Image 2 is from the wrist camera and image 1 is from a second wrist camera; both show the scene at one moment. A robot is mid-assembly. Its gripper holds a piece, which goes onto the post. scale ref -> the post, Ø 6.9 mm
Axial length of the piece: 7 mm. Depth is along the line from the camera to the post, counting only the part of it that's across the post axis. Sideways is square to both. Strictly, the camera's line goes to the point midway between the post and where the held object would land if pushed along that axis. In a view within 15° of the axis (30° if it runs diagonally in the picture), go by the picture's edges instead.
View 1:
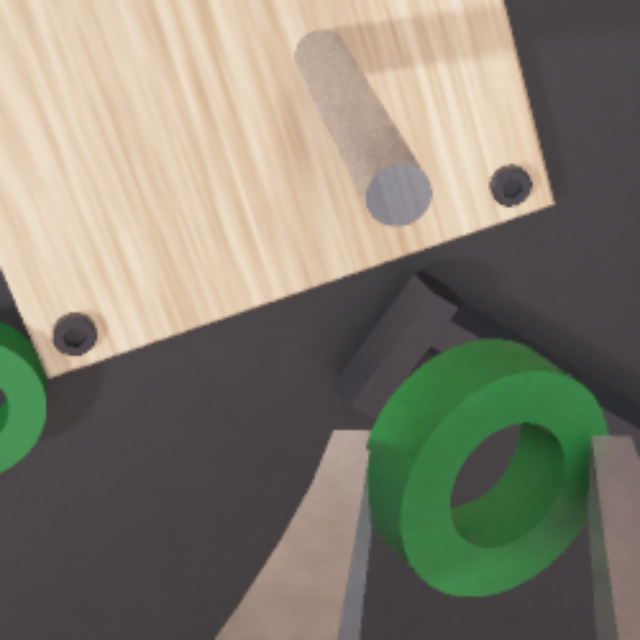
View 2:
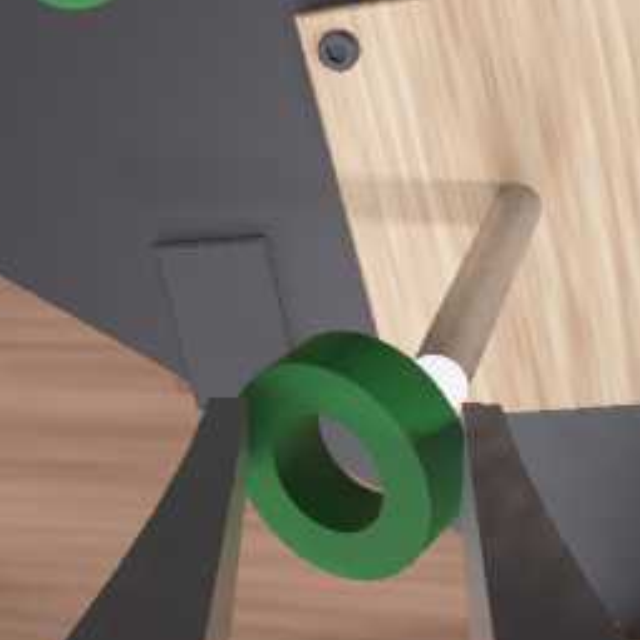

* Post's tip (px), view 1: (399, 195)
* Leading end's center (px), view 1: (464, 448)
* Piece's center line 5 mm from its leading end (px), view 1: (495, 474)
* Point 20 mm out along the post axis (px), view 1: (445, 278)
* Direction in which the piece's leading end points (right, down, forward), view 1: [-0.54, -0.31, 0.78]
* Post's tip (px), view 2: (436, 382)
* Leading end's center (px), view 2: (371, 435)
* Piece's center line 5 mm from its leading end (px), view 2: (340, 462)
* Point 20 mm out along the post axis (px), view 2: (390, 484)
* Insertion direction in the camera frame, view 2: [0.27, -0.37, 0.89]
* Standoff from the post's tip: 29.7 mm
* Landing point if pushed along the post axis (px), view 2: (445, 288)
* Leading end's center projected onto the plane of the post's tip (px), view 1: (394, 301)
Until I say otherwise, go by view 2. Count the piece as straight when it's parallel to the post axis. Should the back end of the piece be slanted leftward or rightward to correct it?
It should be slanted rightward.
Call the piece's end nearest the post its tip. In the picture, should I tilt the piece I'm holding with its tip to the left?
Yes
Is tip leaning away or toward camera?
toward
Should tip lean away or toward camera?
away
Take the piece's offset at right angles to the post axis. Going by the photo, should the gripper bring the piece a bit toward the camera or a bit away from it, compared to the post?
A bit away from the camera, 11.3 mm.
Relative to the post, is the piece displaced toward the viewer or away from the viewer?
Toward the viewer
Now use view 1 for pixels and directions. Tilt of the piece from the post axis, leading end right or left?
Left
